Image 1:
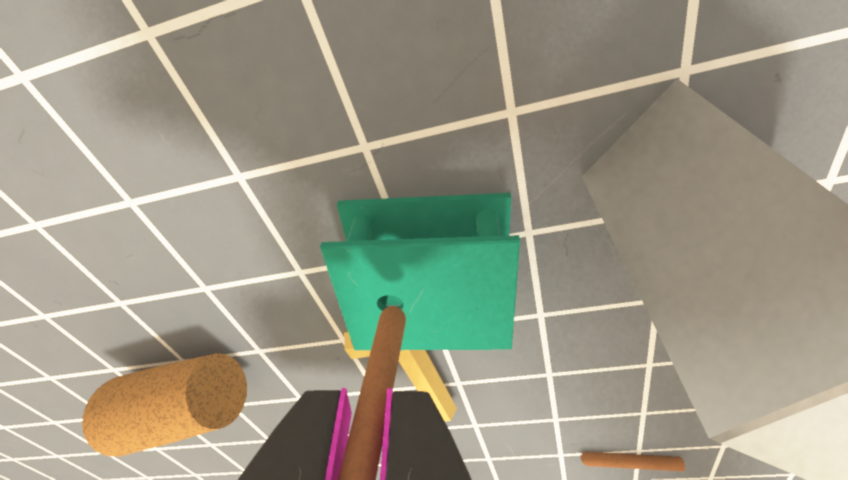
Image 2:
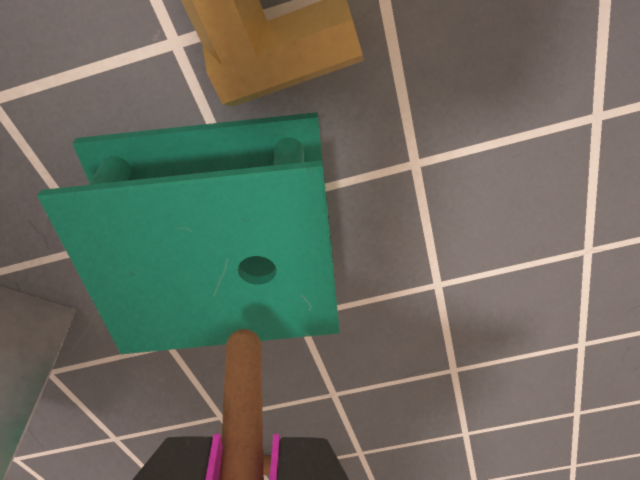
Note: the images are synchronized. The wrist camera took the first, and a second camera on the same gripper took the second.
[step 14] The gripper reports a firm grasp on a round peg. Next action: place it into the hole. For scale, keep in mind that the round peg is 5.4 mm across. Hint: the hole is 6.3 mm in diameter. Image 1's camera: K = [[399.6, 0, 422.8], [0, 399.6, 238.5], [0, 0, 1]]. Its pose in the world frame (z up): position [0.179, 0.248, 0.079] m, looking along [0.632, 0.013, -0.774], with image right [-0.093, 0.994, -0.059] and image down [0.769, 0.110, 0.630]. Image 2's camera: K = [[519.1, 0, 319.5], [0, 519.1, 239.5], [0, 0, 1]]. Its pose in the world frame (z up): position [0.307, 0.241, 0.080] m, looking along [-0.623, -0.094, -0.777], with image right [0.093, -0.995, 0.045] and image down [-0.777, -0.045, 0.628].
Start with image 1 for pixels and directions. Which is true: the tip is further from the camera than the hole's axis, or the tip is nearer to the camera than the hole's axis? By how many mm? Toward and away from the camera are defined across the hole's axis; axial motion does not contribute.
Nearer, 7.1 mm

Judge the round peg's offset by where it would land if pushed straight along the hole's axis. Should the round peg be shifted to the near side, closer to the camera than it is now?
No

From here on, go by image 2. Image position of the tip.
[243, 333]

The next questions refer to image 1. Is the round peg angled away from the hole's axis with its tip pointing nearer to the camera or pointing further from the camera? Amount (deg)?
Nearer, 1°

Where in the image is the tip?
[394, 309]

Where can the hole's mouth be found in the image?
[390, 304]

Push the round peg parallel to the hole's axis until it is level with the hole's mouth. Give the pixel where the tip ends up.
[398, 284]

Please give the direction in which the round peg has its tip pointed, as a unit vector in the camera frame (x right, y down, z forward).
[0.12, -0.63, 0.77]

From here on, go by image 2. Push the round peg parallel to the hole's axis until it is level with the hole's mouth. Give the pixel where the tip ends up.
[246, 300]

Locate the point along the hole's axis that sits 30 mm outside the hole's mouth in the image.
[244, 443]

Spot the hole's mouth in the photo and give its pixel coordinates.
[257, 270]

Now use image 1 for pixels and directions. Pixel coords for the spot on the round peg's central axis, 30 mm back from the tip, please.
[360, 464]

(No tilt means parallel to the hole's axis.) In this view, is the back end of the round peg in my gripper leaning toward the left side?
Yes

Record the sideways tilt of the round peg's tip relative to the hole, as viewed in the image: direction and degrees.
Right, 3°

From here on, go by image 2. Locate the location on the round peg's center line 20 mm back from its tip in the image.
[242, 451]

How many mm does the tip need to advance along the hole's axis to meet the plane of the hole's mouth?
7.3 mm
